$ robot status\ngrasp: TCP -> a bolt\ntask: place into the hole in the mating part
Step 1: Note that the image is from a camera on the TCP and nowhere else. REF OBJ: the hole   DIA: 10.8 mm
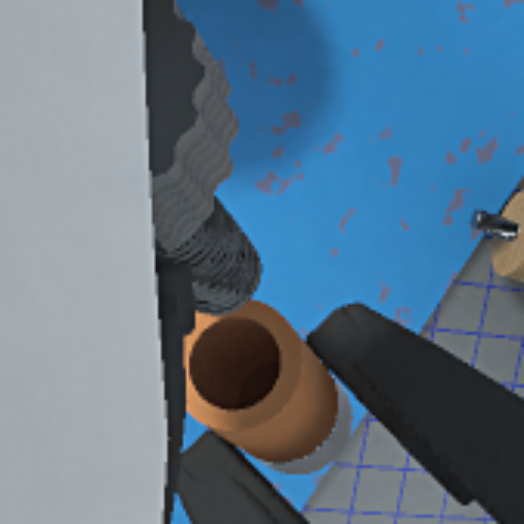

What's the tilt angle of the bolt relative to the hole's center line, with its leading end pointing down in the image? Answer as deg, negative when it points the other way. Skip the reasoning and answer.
2.8
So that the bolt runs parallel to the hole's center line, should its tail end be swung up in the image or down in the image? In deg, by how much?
2.8° down
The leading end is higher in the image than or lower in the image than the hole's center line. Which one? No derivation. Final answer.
Higher
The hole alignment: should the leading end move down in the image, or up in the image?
Down
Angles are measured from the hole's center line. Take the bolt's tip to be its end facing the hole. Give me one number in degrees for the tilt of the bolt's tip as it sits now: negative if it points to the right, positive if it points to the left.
-3.0°
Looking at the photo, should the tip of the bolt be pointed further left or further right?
It should be pointed further left.
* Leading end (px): (219, 274)
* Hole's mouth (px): (234, 363)
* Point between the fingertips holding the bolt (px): (130, 124)
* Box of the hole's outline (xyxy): [188, 317, 281, 410]
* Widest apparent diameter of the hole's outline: 95 px
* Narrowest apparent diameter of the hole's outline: 90 px
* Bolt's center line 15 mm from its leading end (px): (175, 224)
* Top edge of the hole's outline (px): (237, 317)
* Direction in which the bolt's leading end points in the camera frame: [0.11, 0.41, 0.90]
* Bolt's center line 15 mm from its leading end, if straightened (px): (182, 231)
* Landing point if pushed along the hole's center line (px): (238, 295)
